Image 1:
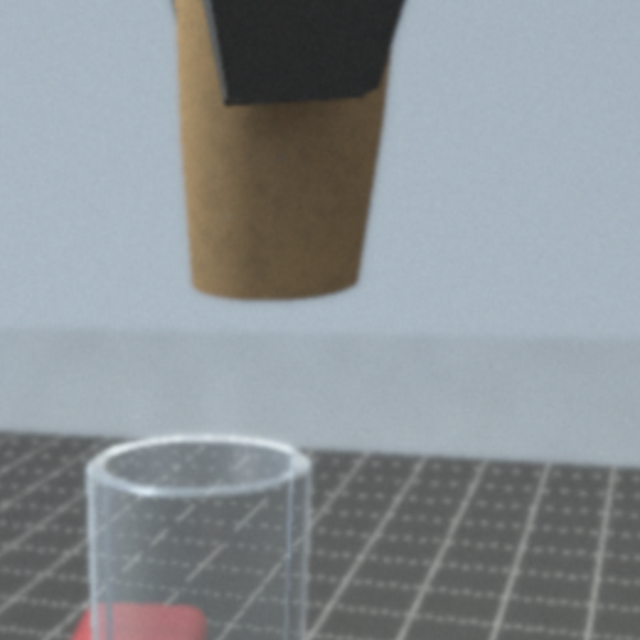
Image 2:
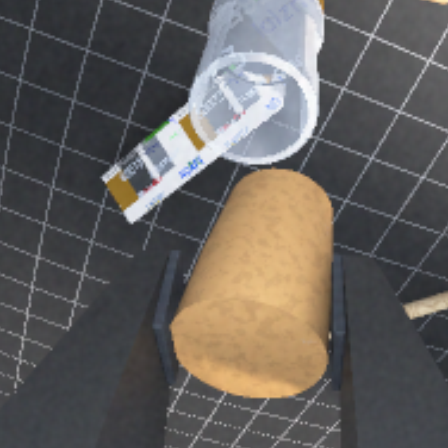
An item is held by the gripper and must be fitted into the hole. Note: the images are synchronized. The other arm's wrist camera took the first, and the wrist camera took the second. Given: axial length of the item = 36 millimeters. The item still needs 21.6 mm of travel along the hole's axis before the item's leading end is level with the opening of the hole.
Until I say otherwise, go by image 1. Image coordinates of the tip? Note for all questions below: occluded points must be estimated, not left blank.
[274, 281]
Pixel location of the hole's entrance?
[197, 462]
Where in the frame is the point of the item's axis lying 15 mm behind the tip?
[279, 157]
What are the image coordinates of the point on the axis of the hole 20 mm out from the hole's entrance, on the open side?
[198, 305]
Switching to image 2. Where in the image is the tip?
[280, 211]
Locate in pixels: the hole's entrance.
[252, 111]
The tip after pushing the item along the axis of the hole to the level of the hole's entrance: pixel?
[284, 151]
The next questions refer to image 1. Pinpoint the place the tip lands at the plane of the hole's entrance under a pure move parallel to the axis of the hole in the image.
[269, 445]
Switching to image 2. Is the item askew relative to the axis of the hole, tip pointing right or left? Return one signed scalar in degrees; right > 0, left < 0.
6
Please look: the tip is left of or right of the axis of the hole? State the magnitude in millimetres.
8.2 mm right
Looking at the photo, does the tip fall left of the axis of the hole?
no
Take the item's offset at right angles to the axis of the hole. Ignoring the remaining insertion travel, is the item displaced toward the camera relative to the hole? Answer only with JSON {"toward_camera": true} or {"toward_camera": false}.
{"toward_camera": false}
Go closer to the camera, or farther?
Closer.
